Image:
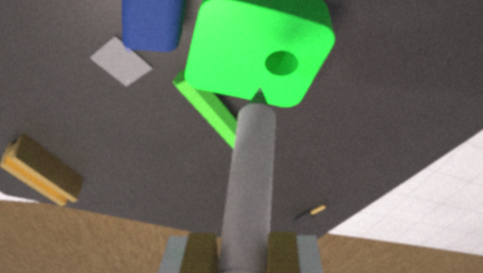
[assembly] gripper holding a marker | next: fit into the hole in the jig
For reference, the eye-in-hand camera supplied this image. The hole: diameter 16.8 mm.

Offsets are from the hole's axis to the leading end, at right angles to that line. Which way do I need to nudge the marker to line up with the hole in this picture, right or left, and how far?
Right, 9.9 mm

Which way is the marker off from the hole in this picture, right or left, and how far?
Left, 9.9 mm

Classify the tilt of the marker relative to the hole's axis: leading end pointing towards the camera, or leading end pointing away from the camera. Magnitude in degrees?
away, 4°

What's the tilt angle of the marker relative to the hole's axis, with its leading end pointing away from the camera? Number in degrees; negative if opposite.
4

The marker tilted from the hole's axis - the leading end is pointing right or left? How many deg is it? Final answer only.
right, 3°

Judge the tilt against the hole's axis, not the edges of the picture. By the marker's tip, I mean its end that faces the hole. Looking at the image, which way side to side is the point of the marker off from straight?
Right

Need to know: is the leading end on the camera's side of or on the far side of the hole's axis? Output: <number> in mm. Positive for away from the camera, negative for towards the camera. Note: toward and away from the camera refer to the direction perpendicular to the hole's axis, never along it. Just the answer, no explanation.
-7.3

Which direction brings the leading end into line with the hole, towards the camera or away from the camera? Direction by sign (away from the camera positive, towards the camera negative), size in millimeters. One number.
7.3
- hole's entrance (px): (281, 63)
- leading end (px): (260, 88)
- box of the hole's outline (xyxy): [264, 50, 298, 76]
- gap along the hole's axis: 27.1 mm
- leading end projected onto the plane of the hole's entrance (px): (260, 52)
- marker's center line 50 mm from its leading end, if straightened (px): (258, 184)
